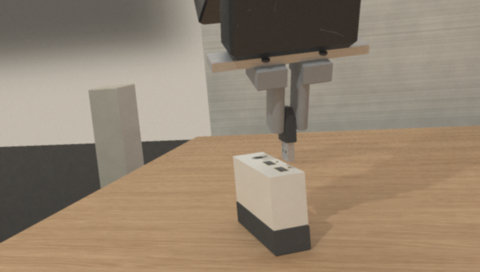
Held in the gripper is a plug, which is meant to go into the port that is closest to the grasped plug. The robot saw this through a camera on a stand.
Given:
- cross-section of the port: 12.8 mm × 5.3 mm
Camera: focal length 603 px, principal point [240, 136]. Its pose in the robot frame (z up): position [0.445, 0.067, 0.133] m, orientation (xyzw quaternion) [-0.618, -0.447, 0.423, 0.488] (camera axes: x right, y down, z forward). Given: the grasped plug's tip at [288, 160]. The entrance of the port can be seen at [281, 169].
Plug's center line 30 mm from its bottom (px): [286, 111]
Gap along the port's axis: 5 mm
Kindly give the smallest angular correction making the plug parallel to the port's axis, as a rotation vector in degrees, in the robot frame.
[2, 0, 0]
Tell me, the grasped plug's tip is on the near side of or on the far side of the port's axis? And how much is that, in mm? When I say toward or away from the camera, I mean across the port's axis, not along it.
Can't tell exactly from this view: probably between 8 mm to the near side and 4 mm to the far side. A closer look or another angle would help.
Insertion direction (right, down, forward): [0.09, 0.98, 0.16]
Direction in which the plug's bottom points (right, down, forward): [0.05, 0.99, 0.16]
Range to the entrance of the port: 37.5 cm
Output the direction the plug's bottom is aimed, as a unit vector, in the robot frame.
[0.00, -0.03, -1.00]
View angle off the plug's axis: 78°
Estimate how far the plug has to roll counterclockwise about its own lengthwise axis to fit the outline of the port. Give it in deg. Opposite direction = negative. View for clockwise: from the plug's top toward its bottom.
3
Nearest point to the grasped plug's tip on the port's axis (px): [280, 161]
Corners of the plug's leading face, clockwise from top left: [281, 158], [288, 157], [294, 161], [287, 162]
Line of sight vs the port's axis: 77°
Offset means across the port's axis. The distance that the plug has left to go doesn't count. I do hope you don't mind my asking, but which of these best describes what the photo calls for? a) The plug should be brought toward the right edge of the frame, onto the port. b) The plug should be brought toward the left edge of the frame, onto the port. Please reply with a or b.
b
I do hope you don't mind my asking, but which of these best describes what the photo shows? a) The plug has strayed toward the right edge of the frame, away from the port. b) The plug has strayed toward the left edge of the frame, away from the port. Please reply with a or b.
a
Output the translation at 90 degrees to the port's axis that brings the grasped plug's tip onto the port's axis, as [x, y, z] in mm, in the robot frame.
[-0.2, -5.1, 0.0]
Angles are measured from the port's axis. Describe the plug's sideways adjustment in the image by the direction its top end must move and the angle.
Left, 2°
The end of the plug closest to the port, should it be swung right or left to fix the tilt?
It should be swung right.
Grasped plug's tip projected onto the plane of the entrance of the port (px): [288, 168]
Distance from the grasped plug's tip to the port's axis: 5 mm
